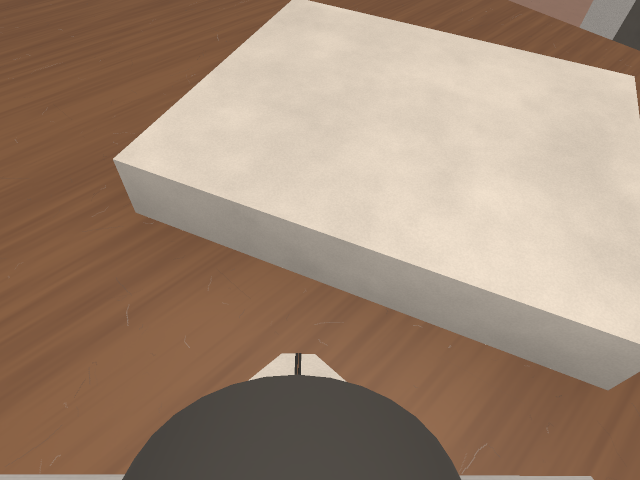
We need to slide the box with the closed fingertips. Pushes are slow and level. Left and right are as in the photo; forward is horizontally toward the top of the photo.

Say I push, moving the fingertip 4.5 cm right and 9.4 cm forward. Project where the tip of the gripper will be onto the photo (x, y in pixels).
[396, 177]

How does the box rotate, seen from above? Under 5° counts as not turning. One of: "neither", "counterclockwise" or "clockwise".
neither

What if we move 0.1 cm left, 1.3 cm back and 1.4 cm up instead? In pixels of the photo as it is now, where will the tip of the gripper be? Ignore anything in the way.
[293, 386]

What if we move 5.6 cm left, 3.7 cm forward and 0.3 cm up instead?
[156, 263]
